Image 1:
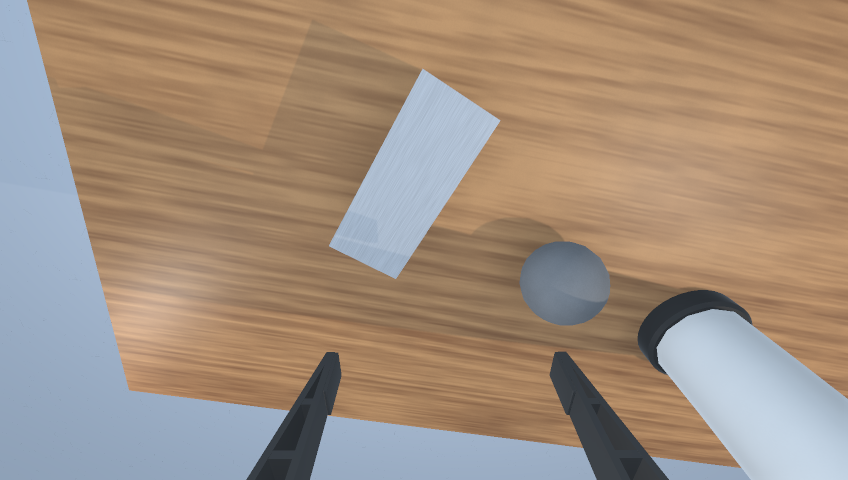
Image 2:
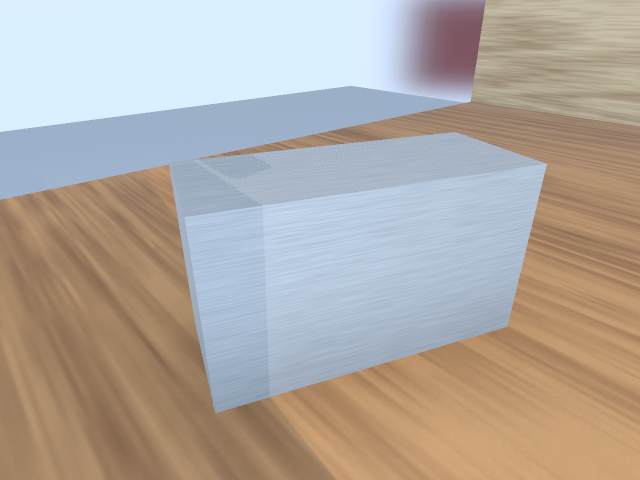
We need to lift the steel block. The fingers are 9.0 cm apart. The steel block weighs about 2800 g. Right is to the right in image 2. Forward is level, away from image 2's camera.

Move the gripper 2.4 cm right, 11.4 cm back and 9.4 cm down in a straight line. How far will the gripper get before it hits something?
All the way
